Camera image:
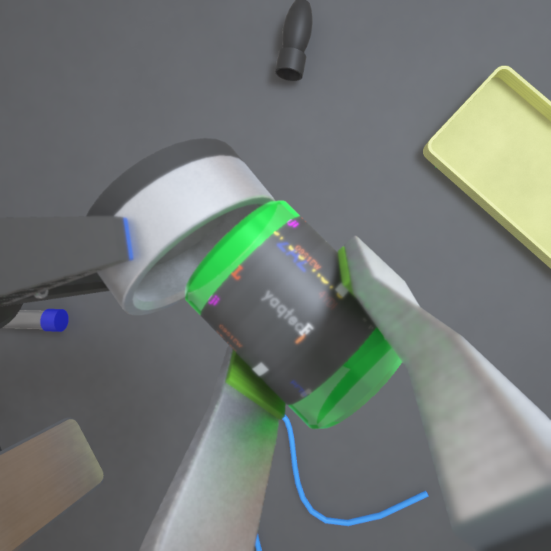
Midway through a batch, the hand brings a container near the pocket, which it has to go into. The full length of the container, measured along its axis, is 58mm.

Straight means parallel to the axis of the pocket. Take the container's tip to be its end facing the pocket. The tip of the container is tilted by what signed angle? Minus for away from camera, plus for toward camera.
+5°

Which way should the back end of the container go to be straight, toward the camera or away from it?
Toward the camera, by 5°.

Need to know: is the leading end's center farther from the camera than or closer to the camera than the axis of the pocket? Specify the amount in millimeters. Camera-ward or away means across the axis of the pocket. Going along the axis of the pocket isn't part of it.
Closer, 5 mm

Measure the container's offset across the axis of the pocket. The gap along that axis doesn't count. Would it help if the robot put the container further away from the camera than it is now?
Yes

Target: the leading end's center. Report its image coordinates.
(233, 247)

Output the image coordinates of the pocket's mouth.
(205, 259)

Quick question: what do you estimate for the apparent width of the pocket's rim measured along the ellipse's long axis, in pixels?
152 px

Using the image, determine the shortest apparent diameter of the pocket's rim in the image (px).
46 px

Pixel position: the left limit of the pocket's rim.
(145, 305)

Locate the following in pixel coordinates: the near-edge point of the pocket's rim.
(186, 239)

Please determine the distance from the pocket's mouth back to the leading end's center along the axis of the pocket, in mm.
4 mm

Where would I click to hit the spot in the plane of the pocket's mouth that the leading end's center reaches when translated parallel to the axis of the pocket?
(226, 238)

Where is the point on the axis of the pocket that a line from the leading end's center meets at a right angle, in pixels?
(212, 268)
